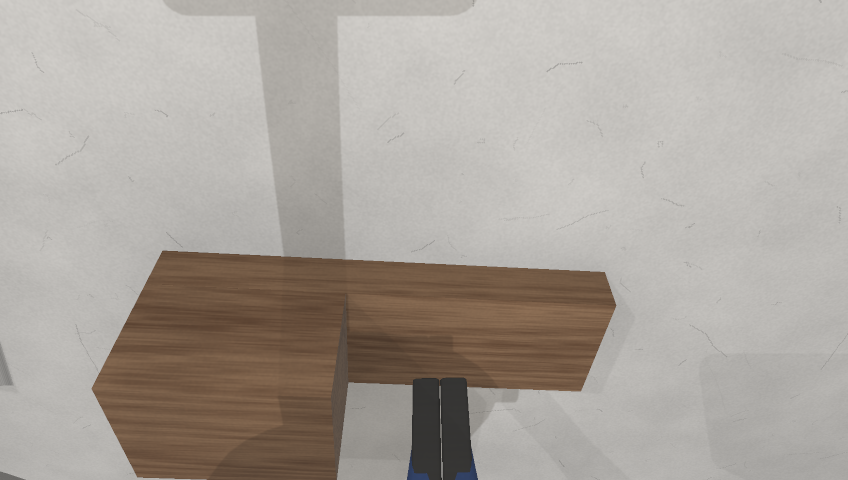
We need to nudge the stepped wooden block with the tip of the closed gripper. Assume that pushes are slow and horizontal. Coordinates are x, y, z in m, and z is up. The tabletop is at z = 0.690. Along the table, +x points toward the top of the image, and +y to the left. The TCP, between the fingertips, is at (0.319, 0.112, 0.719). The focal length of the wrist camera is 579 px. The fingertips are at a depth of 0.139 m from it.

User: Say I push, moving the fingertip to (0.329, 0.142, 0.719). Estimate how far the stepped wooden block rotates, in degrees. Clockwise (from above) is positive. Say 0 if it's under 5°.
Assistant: -9
